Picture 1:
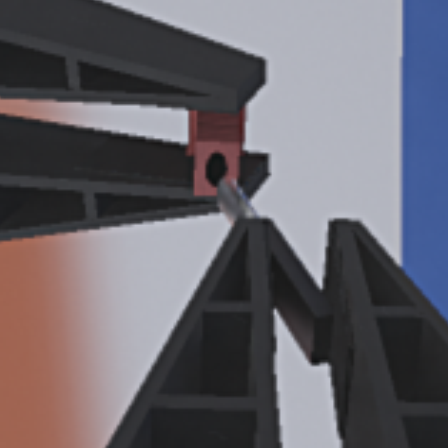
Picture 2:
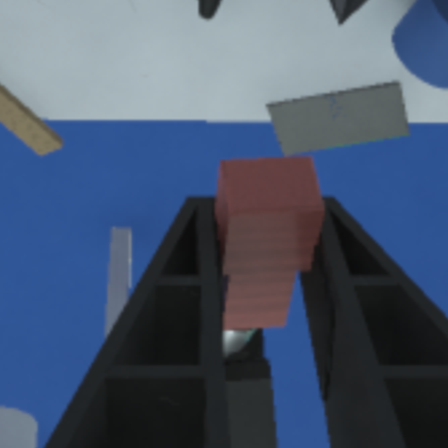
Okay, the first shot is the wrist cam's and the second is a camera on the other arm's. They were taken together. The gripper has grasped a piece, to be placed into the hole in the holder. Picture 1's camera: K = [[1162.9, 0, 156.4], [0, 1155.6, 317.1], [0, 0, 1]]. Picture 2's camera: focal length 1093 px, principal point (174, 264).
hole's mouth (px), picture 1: (216, 169)
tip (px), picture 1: (226, 192)
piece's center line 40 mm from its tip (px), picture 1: (324, 340)
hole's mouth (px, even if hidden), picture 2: (250, 309)
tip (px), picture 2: (240, 322)
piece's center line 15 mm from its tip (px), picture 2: (227, 343)
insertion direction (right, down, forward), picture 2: [0.04, -0.60, -0.80]
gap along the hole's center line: 6 mm
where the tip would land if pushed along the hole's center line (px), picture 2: (243, 301)
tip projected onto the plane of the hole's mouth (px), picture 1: (226, 174)
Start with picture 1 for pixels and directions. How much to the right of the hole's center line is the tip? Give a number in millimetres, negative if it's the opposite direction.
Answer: 2
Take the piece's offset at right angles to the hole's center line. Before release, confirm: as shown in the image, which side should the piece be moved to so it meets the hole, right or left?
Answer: Left
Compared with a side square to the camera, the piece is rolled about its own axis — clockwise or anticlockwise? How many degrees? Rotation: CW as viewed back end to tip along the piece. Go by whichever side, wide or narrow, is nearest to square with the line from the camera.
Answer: clockwise, 30.4°
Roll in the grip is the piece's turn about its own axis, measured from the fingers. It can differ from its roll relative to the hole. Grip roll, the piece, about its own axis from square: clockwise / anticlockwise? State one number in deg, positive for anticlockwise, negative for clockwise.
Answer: -0.3
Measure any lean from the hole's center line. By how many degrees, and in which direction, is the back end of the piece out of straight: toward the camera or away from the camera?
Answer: 2.3°, away from the camera
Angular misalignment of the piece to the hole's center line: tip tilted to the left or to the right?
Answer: left
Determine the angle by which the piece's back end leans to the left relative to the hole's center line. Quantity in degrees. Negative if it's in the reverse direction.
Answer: -19.3
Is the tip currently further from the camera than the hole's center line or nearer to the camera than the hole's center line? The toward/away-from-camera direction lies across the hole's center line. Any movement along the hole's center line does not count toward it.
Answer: further
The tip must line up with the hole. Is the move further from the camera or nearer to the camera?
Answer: nearer
